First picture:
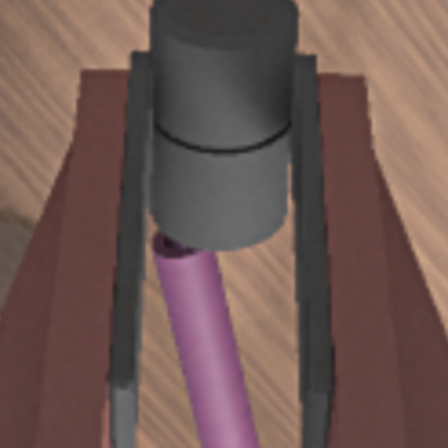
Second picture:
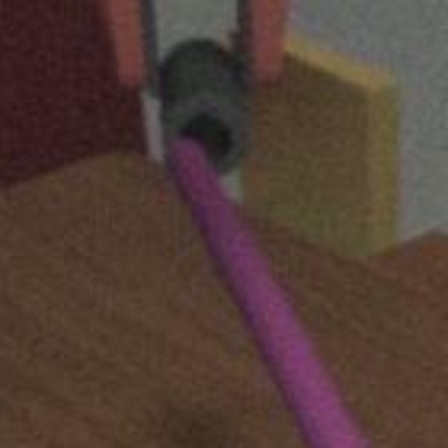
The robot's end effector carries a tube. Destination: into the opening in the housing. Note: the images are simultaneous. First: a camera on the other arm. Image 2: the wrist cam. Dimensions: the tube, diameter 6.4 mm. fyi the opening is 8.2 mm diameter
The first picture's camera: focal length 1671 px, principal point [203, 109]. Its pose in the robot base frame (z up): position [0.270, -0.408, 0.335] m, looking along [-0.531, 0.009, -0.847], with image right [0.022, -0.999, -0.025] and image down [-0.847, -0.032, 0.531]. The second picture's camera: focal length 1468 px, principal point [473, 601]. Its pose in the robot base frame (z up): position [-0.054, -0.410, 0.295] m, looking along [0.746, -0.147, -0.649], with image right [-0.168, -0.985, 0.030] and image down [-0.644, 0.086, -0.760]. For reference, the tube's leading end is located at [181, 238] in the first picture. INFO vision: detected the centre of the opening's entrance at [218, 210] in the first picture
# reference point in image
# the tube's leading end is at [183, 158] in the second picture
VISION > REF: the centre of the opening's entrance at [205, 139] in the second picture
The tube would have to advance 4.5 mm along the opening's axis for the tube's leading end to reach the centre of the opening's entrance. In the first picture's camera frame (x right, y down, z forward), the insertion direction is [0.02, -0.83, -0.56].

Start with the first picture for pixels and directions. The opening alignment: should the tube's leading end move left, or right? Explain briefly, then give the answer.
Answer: Tip at [181, 238], opening at [218, 210]
Gap along the axis ≈ 4.5 mm
Pushed straight in, it lands at [181, 203]
Its miss has a component of 36.6 px left
Scale that way ≈ 9.99 px/mm
Offset = 36.6 / 9.99 = 3.7 mm
Answer: Right
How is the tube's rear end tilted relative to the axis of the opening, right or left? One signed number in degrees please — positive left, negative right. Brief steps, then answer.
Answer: Tip at [181, 238]
20 mm back along its center line: [215, 383]
If it were straight, that would be at [178, 383]
The difference has a component of 36.8 px right
At about 9.23 px/mm, that's 36.8 / 9.23 = 4.0 mm
Its rear end leans asin(4.0 / 20) = 12° that way, so its tip points left
Answer: -12
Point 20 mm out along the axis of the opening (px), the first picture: [213, 359]
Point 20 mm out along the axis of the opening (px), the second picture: [210, 199]
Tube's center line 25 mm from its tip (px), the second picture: [222, 232]
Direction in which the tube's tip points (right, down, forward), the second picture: [-0.36, -0.63, 0.69]
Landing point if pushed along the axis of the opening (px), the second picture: [182, 145]
